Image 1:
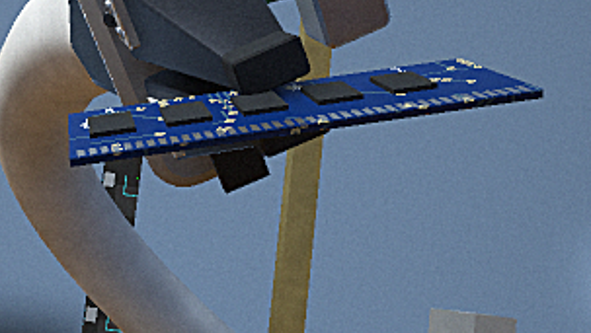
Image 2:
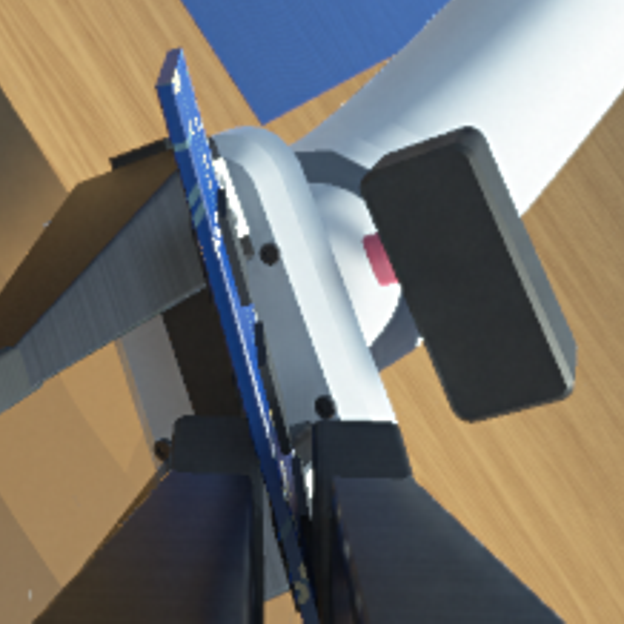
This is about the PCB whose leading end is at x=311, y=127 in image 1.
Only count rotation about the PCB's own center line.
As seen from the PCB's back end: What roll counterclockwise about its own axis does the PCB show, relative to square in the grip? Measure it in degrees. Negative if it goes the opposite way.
15
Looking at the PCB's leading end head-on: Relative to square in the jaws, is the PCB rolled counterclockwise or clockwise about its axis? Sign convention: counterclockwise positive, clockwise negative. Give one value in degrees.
-15
